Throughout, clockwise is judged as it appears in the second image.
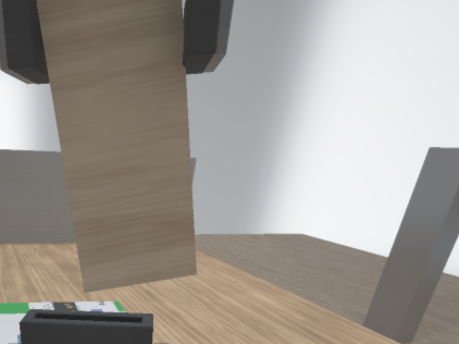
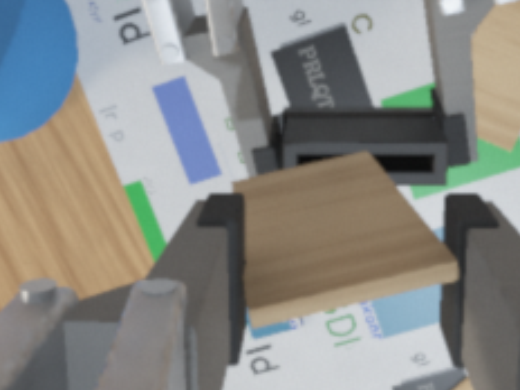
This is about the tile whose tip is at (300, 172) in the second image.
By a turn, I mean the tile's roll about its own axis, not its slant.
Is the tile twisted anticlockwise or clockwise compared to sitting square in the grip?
anticlockwise
